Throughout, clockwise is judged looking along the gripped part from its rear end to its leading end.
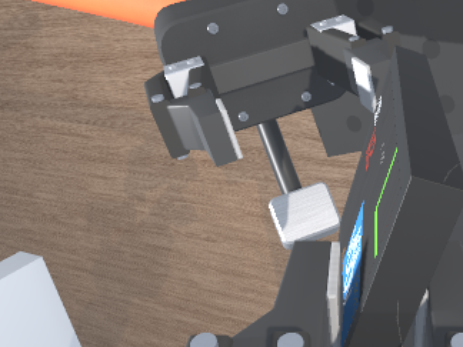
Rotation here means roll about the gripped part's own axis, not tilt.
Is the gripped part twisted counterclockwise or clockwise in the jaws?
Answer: Clockwise
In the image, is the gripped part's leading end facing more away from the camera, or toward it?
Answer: Away
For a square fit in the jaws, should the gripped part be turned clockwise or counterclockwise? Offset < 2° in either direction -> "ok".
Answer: Counterclockwise
